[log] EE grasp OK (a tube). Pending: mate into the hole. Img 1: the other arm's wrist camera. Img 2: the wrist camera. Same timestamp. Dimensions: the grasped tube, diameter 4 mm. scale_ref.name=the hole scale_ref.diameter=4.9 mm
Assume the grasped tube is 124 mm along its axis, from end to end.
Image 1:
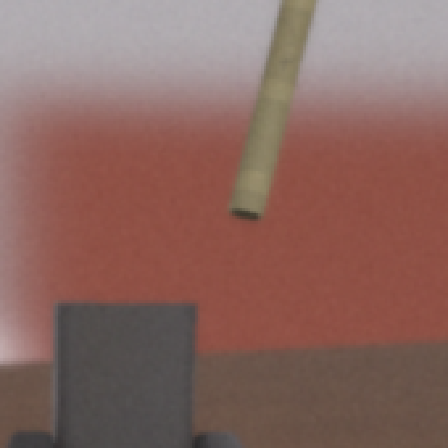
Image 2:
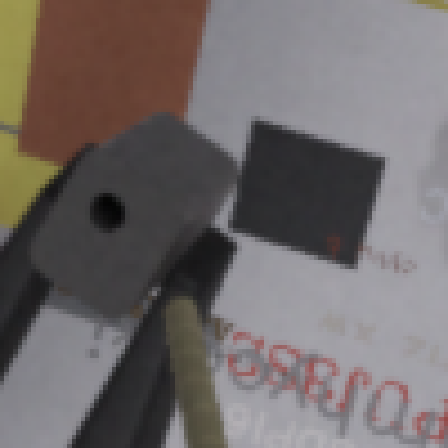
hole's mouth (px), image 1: [108, 302]
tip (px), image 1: [245, 214]
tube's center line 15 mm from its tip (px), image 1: [276, 88]
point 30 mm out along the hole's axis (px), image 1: [112, 34]
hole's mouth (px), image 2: [107, 212]
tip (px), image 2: [180, 313]
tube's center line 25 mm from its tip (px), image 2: [191, 367]
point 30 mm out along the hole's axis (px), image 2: [31, 265]
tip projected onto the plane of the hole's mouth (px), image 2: [200, 293]
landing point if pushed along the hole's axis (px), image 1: [242, 303]

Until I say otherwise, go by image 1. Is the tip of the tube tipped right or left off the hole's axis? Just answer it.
left

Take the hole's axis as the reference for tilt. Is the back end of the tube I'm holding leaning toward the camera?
No.

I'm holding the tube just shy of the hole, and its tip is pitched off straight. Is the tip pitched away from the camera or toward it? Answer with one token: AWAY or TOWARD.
TOWARD

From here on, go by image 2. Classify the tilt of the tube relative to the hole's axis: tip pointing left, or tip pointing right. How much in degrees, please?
17° left
